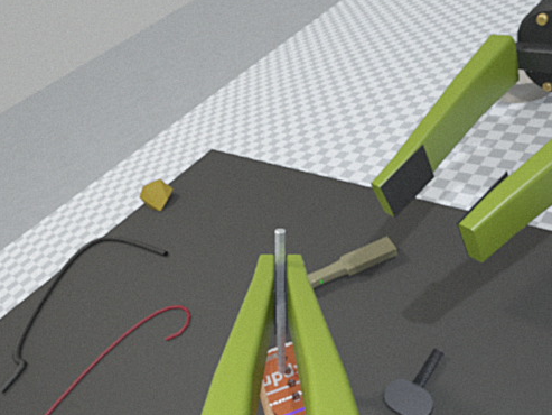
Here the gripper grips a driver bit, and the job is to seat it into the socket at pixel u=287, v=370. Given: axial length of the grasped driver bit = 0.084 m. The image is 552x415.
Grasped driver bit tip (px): x=281, y=371
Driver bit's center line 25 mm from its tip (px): x=281, y=335
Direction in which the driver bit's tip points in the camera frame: [0.00, 0.87, 0.50]
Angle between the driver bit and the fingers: 90.0 degrees
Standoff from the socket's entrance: 1 mm
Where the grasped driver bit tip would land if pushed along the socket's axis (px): x=282, y=371
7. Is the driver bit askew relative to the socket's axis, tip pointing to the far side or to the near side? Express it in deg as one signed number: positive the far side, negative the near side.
-8.3
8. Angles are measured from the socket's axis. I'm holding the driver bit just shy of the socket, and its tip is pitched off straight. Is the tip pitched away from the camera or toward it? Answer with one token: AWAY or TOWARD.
TOWARD
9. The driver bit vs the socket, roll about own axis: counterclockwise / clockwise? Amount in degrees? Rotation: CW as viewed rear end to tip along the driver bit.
Unclear from this view: probably between 4.0 degrees clockwise and 32.0 degrees counterclockwise. I'd look again from closer, or from another side.
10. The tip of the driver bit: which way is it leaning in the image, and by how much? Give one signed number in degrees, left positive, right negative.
13.0°
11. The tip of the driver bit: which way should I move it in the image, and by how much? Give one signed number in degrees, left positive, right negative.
-13.0°
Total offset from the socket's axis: 3 mm
